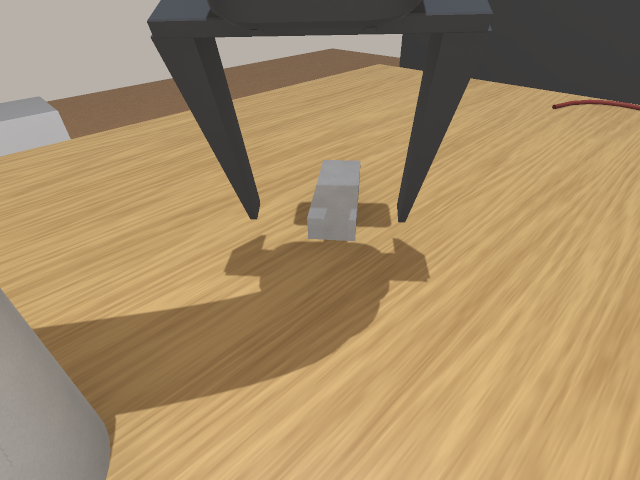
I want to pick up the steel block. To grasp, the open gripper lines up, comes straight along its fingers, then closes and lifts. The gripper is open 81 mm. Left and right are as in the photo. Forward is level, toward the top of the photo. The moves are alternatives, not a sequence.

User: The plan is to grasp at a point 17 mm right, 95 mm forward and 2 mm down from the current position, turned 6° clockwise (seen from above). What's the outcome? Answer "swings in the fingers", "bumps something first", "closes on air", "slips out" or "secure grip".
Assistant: closes on air

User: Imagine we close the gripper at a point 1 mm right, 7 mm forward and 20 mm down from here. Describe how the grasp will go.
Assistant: It's held firmly, and lifts cleanly.

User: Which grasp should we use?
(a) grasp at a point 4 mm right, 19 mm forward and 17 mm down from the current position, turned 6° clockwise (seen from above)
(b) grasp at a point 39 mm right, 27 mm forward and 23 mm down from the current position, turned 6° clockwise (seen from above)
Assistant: (a)

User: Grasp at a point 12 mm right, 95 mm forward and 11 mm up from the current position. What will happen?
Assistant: The fingers miss it, and close on air.

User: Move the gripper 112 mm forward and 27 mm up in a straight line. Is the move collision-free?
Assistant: Yes.

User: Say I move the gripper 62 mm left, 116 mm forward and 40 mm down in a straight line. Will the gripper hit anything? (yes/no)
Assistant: yes
